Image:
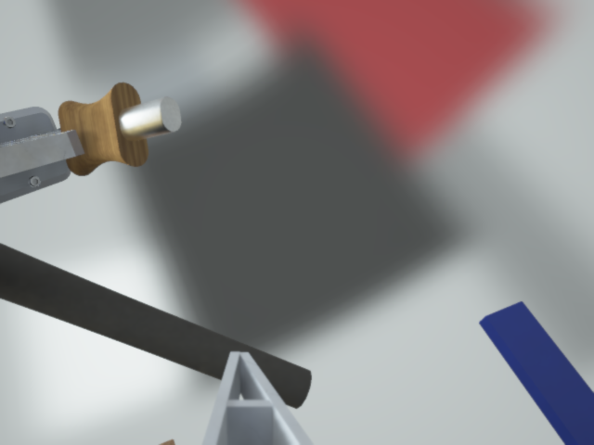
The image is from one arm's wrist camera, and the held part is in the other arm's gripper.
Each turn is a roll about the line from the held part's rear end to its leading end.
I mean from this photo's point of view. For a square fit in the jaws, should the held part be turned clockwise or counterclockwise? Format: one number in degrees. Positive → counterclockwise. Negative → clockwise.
14
